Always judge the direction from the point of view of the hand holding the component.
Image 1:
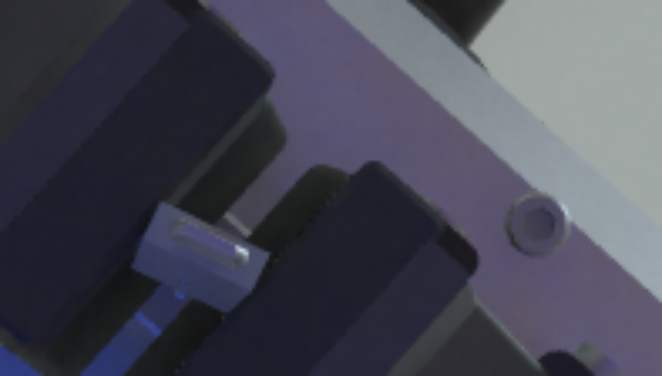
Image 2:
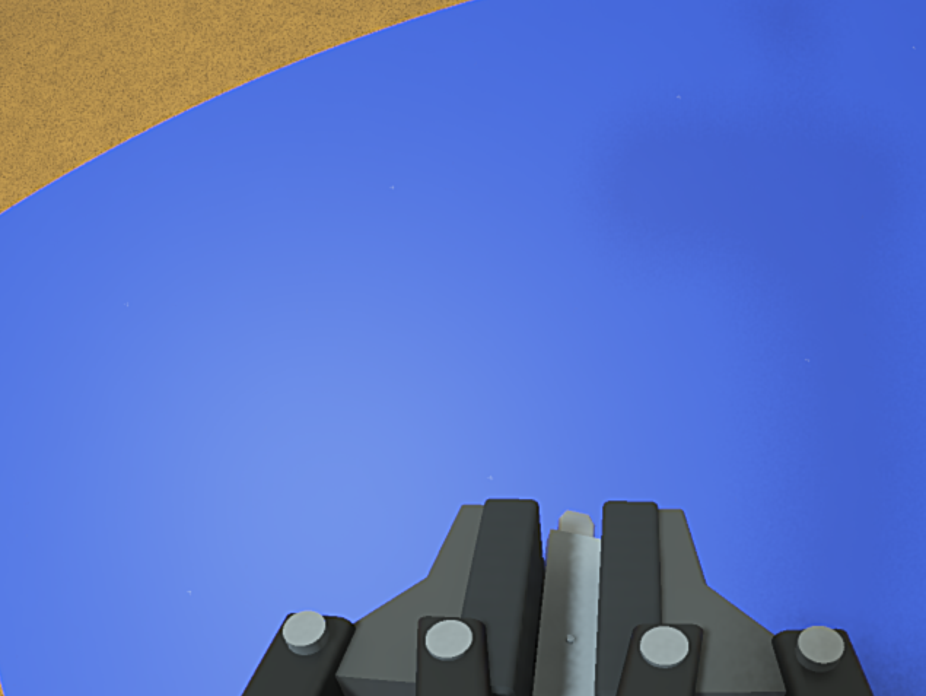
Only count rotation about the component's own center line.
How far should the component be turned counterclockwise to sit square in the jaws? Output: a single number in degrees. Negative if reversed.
16
